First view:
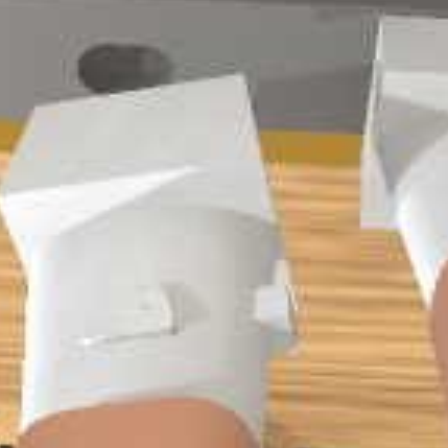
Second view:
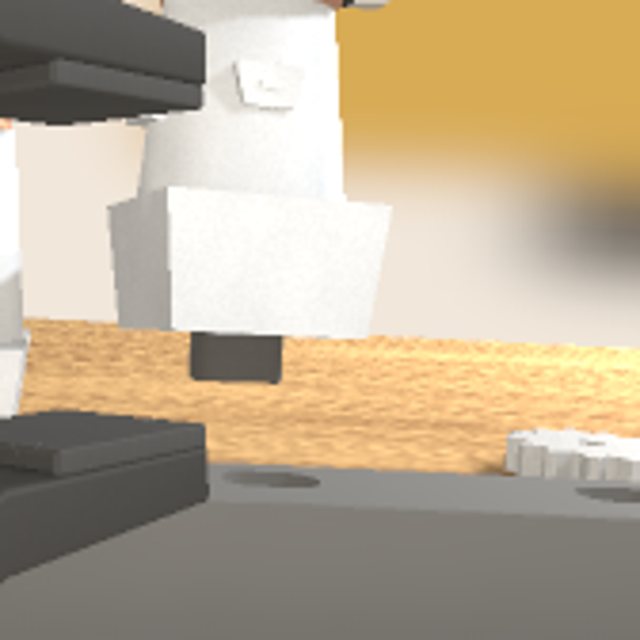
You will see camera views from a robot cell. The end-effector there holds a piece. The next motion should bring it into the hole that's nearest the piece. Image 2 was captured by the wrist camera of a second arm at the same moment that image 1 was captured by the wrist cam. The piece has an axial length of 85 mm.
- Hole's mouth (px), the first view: (125, 71)
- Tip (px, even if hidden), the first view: (160, 123)
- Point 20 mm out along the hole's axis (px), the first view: (118, 136)
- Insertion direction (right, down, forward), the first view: [-0.04, -0.49, 0.87]
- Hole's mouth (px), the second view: (269, 479)
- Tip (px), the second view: (234, 381)
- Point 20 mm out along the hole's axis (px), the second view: (276, 361)
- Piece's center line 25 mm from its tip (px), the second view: (241, 232)
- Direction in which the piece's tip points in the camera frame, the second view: [-0.05, 1.00, -0.05]
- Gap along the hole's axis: 16 mm
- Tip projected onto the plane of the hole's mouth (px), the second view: (229, 478)
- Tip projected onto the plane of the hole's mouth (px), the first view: (164, 70)
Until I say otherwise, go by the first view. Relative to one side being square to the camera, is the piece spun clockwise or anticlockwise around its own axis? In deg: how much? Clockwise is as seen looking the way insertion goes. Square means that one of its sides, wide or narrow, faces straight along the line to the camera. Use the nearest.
16° anticlockwise
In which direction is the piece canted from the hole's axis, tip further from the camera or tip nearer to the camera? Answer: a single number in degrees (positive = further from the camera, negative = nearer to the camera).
-6
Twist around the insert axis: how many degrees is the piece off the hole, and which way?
15°, counterclockwise
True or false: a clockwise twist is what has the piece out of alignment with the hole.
False
